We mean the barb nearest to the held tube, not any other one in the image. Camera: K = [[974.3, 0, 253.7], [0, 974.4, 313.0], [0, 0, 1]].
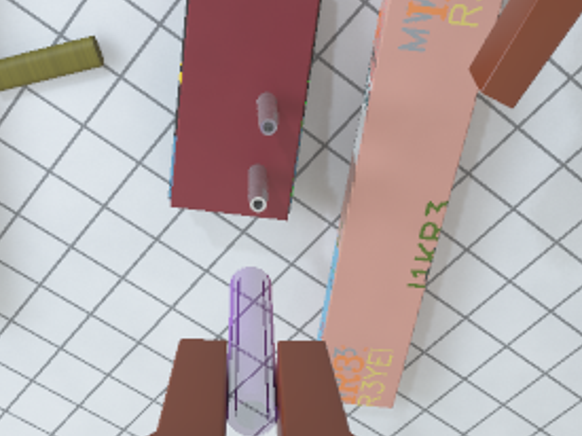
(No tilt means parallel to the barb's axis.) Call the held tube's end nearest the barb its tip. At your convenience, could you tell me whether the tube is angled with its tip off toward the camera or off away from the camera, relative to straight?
Toward
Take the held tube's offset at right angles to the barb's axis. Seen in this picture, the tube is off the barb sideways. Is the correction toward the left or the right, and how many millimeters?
Toward the right, 2 mm
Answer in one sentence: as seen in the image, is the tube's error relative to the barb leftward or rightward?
Its error is leftward.
